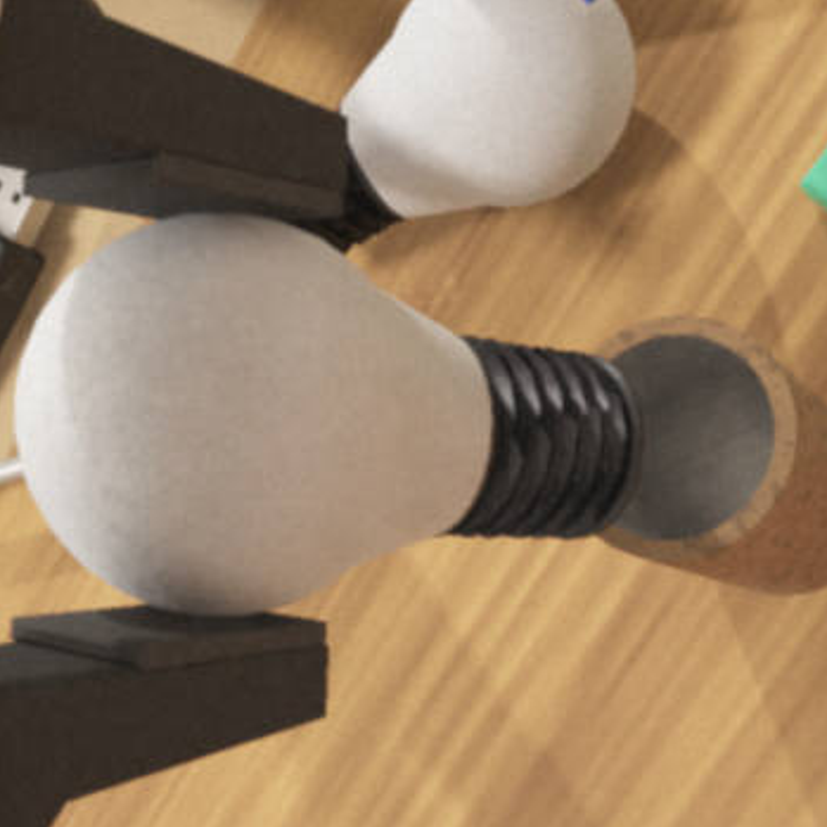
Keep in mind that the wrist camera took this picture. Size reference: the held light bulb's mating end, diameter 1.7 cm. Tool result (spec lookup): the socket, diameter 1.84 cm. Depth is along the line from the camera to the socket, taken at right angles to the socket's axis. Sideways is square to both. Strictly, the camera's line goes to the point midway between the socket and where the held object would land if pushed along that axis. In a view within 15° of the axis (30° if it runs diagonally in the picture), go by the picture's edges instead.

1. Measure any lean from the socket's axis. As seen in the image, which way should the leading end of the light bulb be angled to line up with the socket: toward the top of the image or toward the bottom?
bottom
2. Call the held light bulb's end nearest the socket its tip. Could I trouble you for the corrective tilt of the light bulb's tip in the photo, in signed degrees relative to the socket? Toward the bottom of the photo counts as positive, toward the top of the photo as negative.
+15°
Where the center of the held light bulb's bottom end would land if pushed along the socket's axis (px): (596, 453)
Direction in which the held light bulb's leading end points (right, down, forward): [0.84, 0.05, 0.54]
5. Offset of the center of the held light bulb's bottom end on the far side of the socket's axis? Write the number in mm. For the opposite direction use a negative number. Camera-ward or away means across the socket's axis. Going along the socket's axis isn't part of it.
5
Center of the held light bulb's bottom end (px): (581, 447)
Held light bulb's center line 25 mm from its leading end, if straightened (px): (455, 390)
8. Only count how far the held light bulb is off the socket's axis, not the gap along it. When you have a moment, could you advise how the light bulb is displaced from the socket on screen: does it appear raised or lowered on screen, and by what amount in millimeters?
Lowered, 4 mm
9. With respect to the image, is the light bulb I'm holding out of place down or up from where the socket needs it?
down
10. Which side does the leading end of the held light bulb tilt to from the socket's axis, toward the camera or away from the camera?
Toward
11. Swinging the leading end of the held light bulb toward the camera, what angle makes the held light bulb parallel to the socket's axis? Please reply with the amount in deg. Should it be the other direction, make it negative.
-22
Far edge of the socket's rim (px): (582, 395)
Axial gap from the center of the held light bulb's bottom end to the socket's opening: 4 mm
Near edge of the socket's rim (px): (762, 481)
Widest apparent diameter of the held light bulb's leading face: 174 px
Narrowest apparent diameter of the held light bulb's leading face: 118 px
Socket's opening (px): (668, 436)
